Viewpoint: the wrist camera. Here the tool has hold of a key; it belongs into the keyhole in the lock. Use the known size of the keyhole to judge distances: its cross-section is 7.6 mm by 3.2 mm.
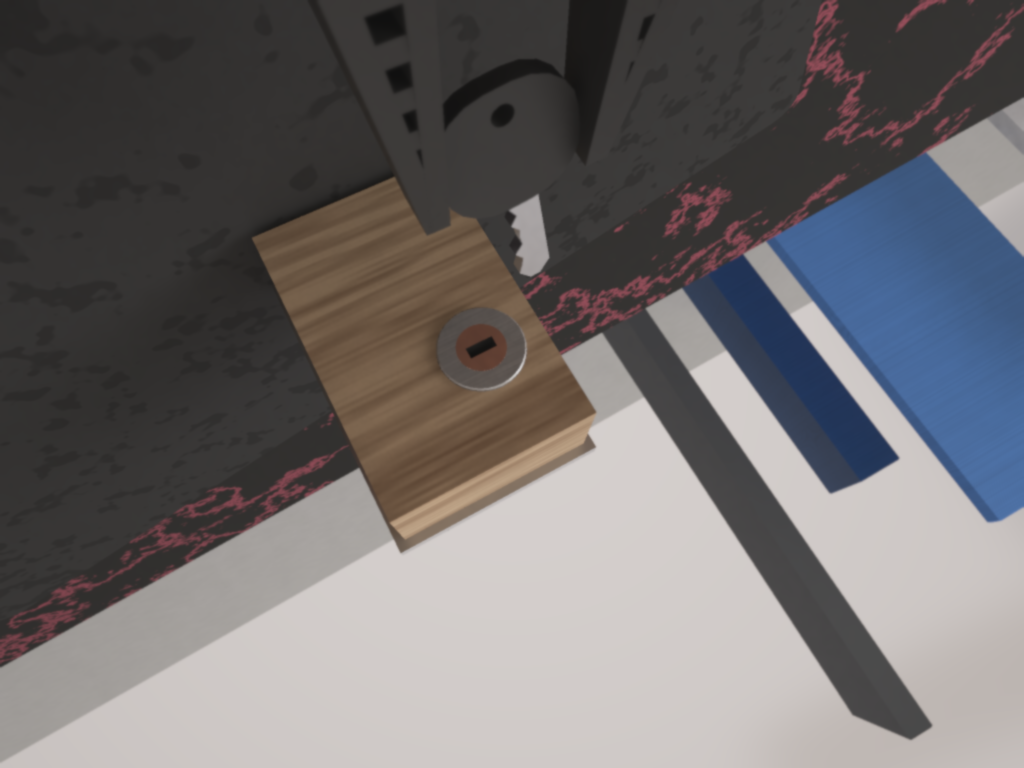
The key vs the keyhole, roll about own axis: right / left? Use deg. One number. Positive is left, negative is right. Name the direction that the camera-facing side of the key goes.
1
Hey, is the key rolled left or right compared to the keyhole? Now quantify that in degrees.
Left, 1°
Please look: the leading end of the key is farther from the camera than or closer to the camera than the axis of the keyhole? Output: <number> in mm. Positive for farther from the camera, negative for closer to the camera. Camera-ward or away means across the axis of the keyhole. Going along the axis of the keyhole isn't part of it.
1
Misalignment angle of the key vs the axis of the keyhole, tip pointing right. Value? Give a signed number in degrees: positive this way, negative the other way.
10
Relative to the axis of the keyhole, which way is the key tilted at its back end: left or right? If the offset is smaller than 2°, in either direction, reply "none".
Left
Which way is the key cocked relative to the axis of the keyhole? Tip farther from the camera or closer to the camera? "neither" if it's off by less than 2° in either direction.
Closer
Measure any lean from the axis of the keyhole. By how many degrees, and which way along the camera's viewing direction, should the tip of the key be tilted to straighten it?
3° away from the camera
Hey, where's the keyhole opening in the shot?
(481, 347)
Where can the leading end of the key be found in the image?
(532, 269)
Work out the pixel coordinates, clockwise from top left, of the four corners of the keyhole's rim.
(465, 348), (491, 335), (497, 345), (471, 358)
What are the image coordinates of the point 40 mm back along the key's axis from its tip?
(500, 123)
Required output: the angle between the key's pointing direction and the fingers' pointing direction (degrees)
10°
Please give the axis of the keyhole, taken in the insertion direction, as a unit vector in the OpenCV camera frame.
[-0.02, 0.36, 0.93]
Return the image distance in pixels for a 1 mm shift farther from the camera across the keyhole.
3.5
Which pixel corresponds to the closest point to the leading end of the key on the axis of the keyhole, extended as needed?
(477, 274)
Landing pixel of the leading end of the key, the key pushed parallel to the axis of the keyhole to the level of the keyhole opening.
(525, 343)
